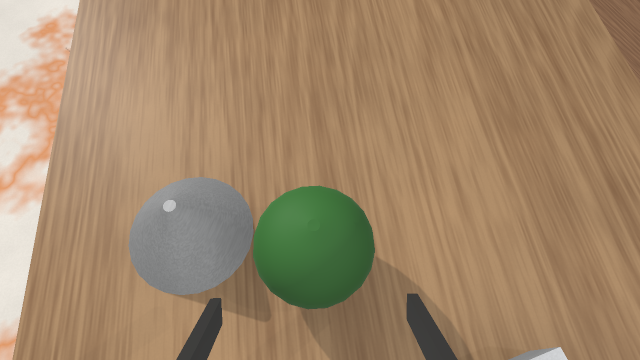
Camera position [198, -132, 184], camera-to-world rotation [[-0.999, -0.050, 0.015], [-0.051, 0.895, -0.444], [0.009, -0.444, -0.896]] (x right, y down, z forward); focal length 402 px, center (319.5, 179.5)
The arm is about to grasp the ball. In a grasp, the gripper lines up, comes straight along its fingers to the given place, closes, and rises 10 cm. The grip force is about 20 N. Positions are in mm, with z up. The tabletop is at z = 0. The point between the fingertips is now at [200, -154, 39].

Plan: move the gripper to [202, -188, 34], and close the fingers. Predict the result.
It's held firmly, and lifts cleanly.

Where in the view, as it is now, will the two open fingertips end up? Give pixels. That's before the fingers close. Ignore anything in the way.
[232, 222] and [393, 219]
